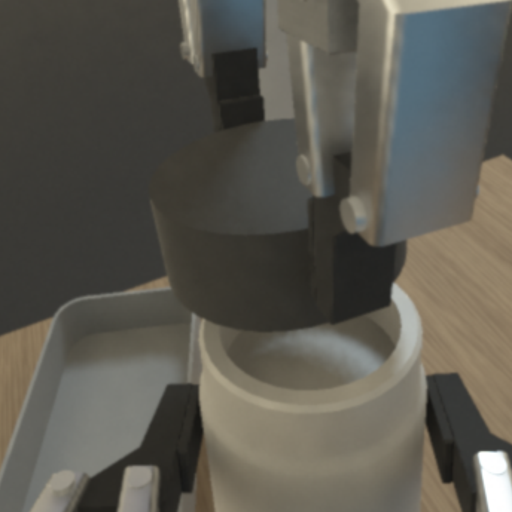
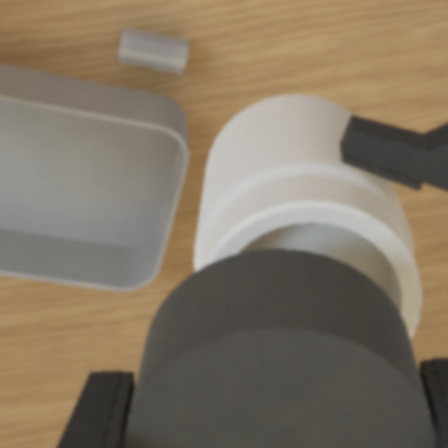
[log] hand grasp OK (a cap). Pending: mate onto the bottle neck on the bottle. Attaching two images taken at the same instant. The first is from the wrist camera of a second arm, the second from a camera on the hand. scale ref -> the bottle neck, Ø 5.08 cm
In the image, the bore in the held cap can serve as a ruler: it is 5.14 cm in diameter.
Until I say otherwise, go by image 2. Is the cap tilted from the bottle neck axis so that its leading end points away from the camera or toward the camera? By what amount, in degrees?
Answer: 3 deg toward

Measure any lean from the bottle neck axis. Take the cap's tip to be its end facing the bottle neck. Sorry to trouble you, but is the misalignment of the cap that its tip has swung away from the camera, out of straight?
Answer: No

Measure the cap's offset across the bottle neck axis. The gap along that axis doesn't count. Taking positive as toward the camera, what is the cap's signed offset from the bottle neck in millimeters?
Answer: -2 mm

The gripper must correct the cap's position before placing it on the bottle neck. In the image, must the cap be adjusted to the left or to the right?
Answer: To the right

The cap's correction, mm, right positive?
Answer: 8 mm
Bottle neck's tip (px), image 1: [309, 318]
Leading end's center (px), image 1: [286, 249]
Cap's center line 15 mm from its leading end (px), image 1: [279, 192]
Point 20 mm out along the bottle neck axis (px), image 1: [306, 244]
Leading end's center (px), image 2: [277, 361]
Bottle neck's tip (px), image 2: [309, 305]
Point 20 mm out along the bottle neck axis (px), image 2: [316, 370]
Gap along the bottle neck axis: 15 mm
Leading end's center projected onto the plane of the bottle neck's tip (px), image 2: [275, 314]
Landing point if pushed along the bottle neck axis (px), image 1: [289, 301]

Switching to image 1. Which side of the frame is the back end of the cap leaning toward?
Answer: Left

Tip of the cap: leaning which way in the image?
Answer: Right
